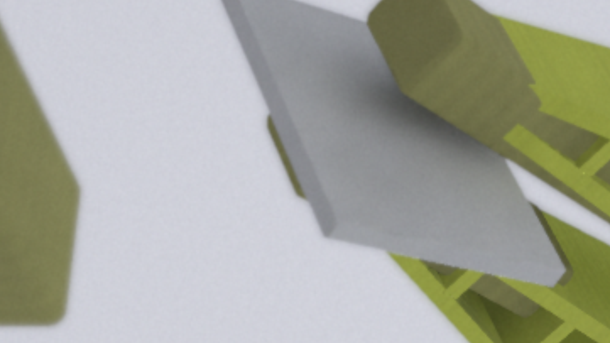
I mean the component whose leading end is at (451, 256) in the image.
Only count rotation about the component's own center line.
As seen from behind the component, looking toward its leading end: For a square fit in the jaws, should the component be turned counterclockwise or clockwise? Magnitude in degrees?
14.9° counterclockwise
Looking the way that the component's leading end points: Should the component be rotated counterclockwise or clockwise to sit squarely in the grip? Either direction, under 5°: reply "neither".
Counterclockwise
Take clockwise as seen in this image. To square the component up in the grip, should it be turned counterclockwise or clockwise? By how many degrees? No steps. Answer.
14.9° clockwise
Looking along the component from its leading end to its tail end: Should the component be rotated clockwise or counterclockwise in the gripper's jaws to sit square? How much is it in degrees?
14.9° clockwise
